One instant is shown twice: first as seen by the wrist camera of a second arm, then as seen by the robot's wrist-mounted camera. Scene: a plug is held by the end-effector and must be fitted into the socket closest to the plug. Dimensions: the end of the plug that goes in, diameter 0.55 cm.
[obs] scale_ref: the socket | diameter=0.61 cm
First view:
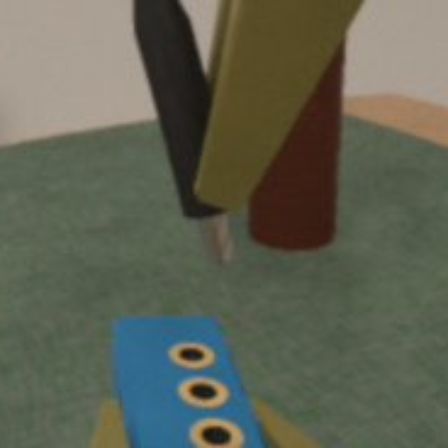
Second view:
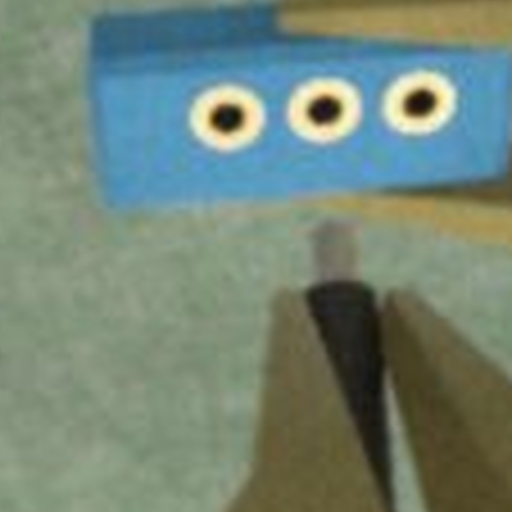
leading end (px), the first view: [221, 261]
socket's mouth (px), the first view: [203, 391]
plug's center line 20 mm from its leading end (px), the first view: [198, 162]
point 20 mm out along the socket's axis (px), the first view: [214, 308]
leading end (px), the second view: [331, 227]
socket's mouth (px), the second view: [324, 110]
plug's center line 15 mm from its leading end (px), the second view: [339, 329]
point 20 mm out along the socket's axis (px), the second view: [343, 190]
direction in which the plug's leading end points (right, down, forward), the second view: [0.03, -0.76, 0.65]
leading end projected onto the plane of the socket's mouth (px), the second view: [306, 106]
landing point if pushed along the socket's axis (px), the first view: [205, 384]
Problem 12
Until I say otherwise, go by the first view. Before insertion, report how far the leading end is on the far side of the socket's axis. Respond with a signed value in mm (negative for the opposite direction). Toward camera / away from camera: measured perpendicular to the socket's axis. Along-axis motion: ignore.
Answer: 2.9
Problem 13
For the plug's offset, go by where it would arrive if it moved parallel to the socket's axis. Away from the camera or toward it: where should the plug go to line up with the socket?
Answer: Toward it
